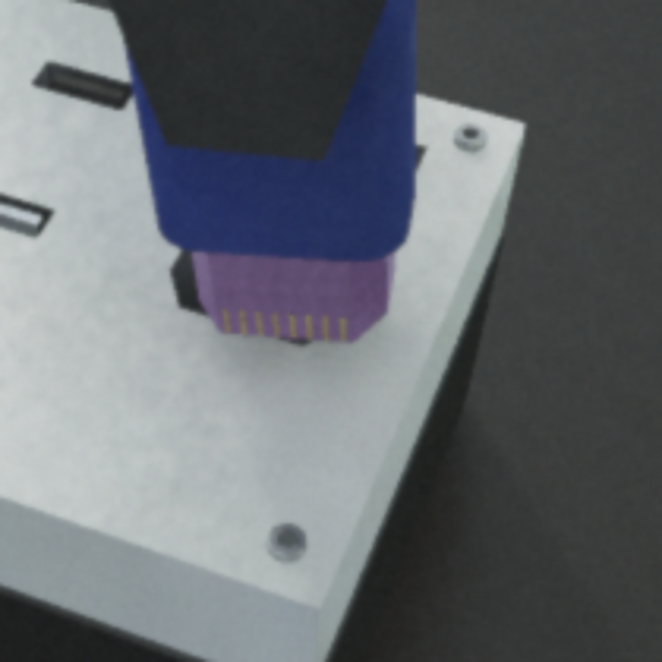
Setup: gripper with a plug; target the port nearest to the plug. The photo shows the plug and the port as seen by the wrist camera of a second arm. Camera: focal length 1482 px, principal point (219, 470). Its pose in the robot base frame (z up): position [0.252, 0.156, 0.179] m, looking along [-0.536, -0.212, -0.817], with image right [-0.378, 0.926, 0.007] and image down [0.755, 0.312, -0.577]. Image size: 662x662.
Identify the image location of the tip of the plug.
(294, 300)
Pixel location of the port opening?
(259, 289)
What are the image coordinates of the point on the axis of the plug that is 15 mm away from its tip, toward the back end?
(285, 196)
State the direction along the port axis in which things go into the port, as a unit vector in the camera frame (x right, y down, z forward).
[-0.01, 0.58, 0.82]
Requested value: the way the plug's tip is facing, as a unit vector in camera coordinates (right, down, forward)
[0.10, 0.61, 0.79]
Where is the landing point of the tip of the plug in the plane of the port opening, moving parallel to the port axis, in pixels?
(293, 318)
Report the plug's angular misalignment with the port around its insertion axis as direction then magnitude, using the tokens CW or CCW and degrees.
CCW 11
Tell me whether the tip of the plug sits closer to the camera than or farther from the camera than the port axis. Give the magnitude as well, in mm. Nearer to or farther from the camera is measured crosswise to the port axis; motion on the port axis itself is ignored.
closer, 4 mm
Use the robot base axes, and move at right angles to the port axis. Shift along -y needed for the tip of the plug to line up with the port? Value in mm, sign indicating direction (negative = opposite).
5
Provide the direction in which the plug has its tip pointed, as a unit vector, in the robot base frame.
[0.00, 0.12, -0.99]
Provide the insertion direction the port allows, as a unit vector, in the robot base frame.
[0.00, 0.00, -1.00]
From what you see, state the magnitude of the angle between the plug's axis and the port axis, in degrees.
7°
